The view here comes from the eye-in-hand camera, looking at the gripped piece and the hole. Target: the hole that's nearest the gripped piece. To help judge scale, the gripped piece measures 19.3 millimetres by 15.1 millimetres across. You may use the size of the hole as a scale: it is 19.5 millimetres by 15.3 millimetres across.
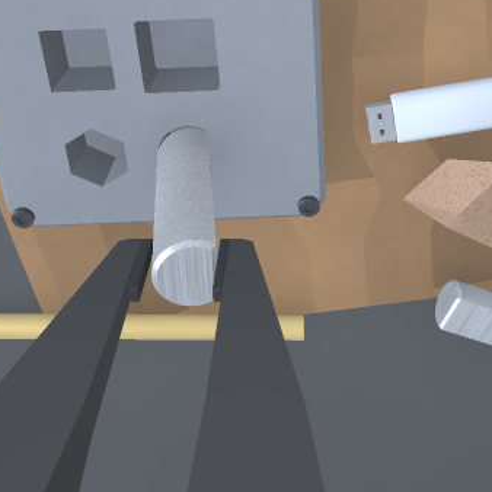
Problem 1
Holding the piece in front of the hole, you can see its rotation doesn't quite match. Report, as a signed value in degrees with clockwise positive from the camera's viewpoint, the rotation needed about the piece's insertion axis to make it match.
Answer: -3 degrees
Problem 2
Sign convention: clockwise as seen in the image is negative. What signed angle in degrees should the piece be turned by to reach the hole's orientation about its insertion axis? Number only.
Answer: 3
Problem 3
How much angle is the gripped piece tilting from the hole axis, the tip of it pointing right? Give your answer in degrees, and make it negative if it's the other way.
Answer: -8
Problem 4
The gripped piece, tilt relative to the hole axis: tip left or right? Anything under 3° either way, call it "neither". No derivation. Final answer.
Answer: left
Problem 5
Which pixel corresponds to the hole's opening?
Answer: (190, 154)
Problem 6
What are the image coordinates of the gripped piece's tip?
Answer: (190, 154)
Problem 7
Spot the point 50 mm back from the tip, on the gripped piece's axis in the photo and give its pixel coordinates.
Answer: (193, 261)
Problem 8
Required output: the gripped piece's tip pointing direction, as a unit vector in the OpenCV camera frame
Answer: [-0.16, -0.43, 0.89]
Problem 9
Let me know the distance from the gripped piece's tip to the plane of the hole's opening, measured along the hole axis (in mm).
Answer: 1.8 mm
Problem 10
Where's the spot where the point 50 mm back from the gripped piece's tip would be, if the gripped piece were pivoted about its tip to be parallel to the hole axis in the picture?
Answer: (161, 262)
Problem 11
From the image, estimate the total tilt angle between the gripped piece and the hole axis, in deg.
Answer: 9°
